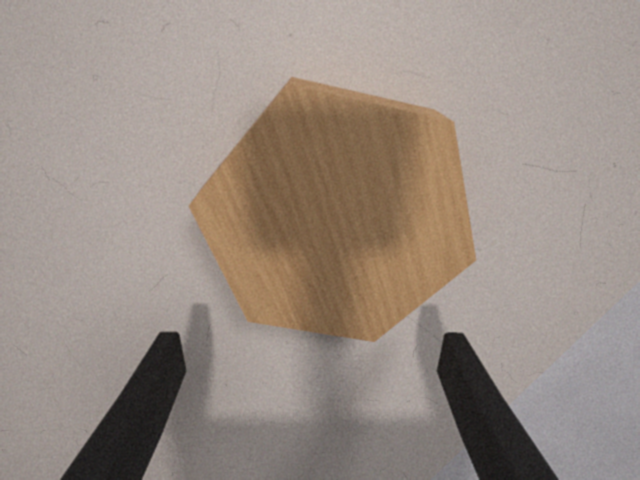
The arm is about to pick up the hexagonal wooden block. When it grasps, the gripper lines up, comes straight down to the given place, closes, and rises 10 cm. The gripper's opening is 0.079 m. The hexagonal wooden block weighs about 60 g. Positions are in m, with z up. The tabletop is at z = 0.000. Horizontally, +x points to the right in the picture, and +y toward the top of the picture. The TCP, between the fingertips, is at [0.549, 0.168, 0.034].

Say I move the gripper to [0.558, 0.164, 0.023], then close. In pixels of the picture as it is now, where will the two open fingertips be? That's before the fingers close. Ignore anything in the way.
[222, 336] and [456, 337]

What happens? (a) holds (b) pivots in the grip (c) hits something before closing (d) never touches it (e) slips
d
